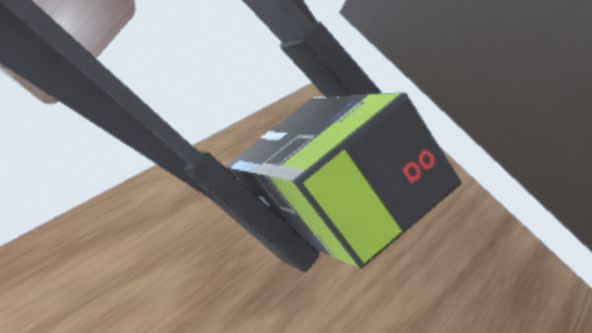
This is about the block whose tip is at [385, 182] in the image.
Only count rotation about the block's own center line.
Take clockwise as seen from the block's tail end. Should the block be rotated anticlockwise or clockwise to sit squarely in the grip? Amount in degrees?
Clockwise, 10 degrees
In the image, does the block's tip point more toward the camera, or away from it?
Toward
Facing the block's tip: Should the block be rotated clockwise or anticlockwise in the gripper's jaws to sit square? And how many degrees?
Anticlockwise, 10 degrees
